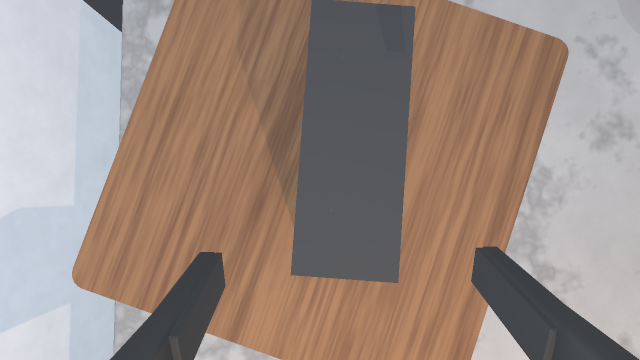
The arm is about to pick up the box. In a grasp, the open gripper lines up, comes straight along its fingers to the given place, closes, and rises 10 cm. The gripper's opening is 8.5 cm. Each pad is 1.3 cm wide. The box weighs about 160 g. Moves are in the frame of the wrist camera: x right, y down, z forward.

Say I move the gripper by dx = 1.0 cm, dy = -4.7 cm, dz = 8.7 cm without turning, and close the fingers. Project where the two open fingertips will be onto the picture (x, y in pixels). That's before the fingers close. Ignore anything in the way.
(282, 152) and (423, 150)

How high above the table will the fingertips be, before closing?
5.2 cm

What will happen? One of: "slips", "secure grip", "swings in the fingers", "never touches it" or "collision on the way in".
secure grip
